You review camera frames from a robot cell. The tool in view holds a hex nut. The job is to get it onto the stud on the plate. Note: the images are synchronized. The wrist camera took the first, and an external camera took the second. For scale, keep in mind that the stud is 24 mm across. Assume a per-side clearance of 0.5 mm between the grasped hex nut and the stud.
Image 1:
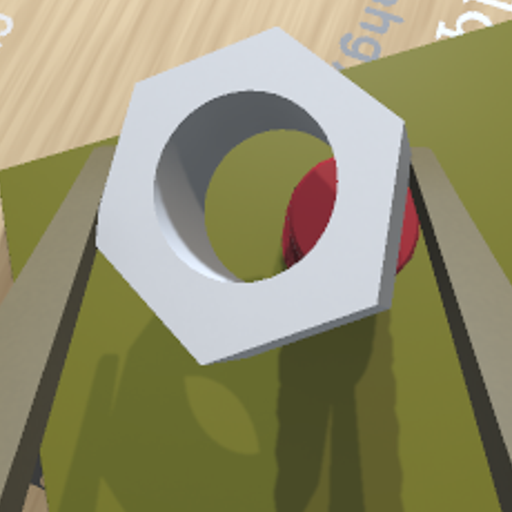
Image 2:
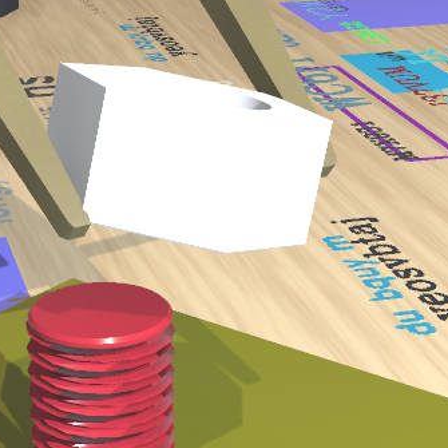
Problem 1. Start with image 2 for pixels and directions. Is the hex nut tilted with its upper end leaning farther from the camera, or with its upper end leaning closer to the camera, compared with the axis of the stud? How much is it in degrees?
farther, 9°
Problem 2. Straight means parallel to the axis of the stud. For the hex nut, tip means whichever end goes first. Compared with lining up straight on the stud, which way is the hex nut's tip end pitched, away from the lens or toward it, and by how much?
Toward the lens, 9°
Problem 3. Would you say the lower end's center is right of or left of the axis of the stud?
right
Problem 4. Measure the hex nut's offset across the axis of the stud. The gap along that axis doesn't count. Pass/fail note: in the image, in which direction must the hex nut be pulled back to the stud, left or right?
Left
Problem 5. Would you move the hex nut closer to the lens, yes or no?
Yes
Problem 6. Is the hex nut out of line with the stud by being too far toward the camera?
No
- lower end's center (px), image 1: (278, 206)
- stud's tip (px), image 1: (354, 218)
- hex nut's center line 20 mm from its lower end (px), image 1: (243, 182)
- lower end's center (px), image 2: (169, 215)
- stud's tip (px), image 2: (100, 309)
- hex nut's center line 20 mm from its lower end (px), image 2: (194, 93)
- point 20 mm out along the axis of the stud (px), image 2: (97, 190)
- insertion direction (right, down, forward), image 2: [0.01, 0.95, 0.32]
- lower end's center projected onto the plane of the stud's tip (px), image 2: (170, 288)
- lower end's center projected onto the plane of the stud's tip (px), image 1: (277, 219)
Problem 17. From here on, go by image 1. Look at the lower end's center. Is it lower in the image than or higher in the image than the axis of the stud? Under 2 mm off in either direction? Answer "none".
none
